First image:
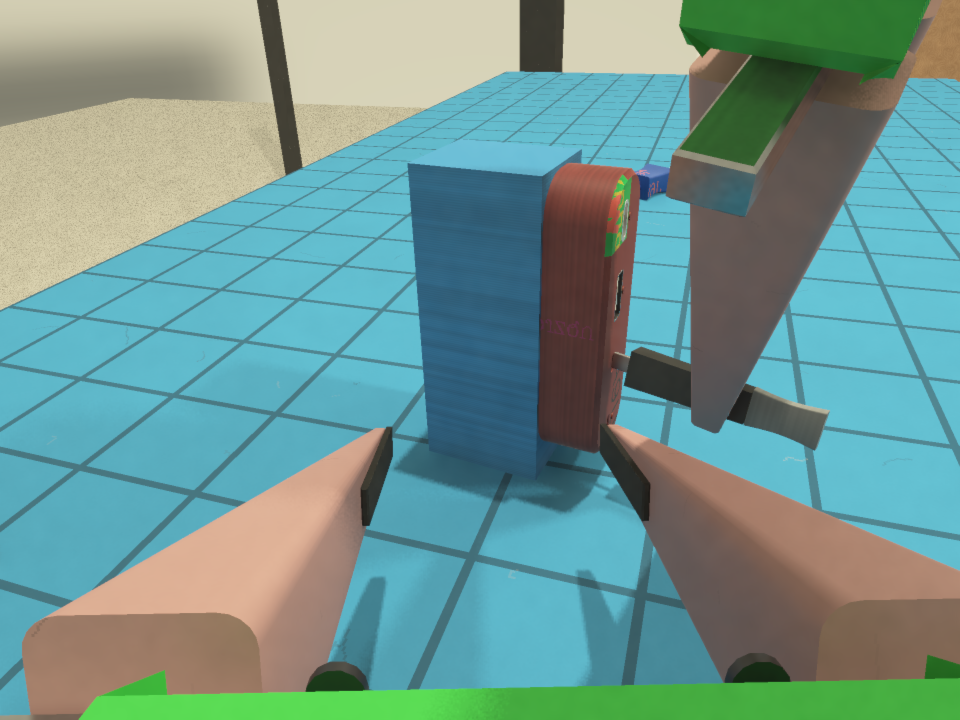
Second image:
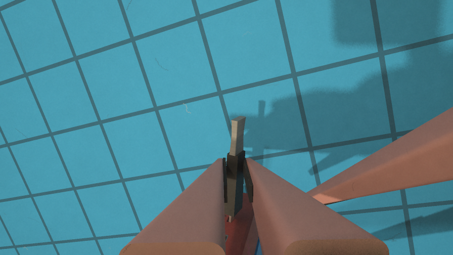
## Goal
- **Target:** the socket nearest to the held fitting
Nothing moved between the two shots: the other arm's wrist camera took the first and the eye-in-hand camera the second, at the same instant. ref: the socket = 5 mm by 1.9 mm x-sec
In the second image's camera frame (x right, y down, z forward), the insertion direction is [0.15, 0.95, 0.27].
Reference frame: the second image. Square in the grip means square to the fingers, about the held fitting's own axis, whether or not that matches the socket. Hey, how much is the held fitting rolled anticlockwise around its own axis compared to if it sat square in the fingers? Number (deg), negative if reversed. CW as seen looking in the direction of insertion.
-28

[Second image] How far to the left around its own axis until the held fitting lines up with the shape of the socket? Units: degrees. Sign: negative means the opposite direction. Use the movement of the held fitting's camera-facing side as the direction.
-13

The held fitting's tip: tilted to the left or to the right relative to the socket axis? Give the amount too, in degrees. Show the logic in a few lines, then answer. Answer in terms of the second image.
Tip at (231, 220)
50 mm back along its center line: (238, 124)
If it were straight, that would be at (216, 124)
The difference has a component of 21.8 px to the right
At about 2.19 px/mm, that's 21.8 / 2.19 = 10.0 mm
Its rear end leans asin(10.0 / 50) = 12° that way, so its tip points to the left
Final answer: Left, 12°

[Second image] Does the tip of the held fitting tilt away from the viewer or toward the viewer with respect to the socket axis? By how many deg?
Away, 2°

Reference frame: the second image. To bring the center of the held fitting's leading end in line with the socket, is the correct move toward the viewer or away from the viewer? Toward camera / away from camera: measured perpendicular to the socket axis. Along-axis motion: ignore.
Away

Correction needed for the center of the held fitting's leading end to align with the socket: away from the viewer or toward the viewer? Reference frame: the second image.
Away
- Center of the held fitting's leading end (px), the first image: (613, 359)
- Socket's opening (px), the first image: (612, 362)
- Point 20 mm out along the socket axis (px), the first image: (687, 377)
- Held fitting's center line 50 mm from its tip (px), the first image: (808, 426)
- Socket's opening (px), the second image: (229, 218)
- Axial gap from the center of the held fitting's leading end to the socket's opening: 0.4 mm
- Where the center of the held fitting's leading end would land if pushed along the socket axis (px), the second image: (231, 221)
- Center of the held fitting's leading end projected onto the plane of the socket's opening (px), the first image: (611, 359)

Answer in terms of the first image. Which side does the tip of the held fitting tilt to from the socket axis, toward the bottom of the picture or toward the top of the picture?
Up
